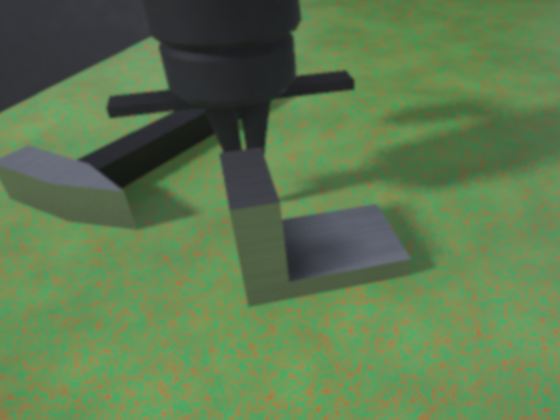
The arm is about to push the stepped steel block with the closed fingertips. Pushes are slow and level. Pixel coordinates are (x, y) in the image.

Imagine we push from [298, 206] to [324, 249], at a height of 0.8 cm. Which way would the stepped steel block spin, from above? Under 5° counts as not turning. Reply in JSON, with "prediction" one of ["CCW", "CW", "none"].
{"prediction": "CW"}
